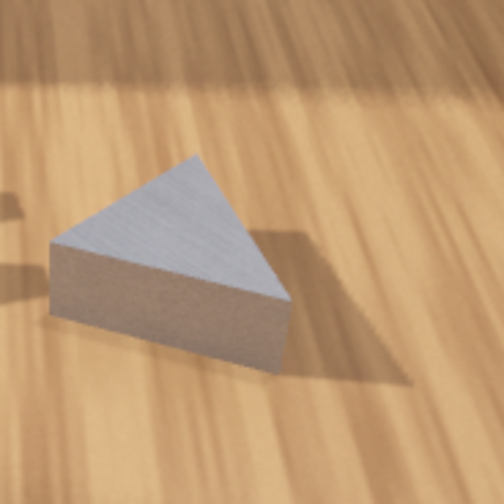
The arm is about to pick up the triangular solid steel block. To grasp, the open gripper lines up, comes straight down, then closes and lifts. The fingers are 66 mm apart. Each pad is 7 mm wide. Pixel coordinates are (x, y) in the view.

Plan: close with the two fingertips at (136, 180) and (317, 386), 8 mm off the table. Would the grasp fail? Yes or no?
No
